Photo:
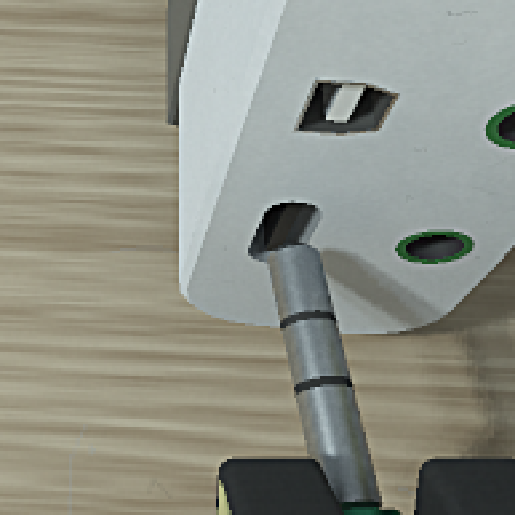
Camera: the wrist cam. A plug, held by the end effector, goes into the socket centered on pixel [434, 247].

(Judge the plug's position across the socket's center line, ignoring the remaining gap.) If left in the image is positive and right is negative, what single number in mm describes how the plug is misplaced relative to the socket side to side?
+16.6 mm
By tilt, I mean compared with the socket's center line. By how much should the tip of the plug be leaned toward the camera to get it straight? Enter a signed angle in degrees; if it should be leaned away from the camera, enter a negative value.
-3°
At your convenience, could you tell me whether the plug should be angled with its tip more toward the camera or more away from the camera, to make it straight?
Away
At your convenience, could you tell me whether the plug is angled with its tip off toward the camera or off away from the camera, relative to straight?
Toward
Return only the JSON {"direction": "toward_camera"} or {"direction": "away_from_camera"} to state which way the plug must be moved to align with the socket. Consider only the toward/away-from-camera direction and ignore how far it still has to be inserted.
{"direction": "away_from_camera"}
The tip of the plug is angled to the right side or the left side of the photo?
It is angled to the left side.
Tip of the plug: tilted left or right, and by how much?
Left by 7°
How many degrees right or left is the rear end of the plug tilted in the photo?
7° right.
